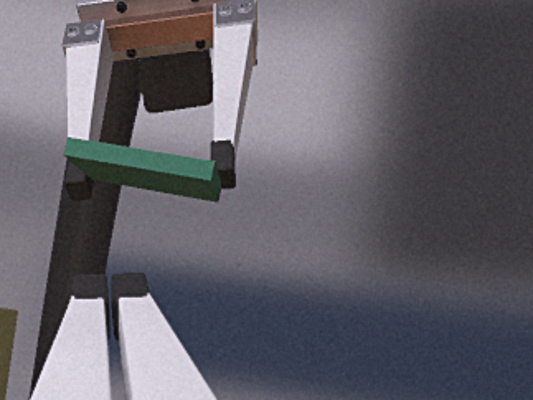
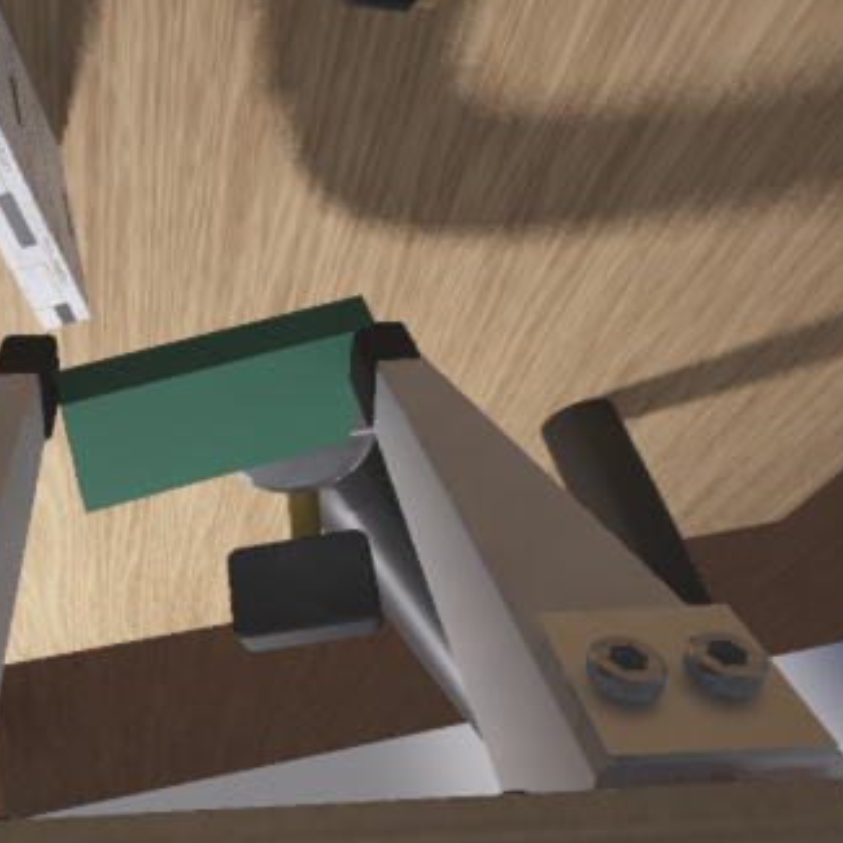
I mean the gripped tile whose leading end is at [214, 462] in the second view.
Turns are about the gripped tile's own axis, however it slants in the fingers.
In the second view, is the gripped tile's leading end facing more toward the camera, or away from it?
Away

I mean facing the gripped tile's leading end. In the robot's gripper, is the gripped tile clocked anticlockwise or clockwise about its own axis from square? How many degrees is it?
Clockwise, 15°
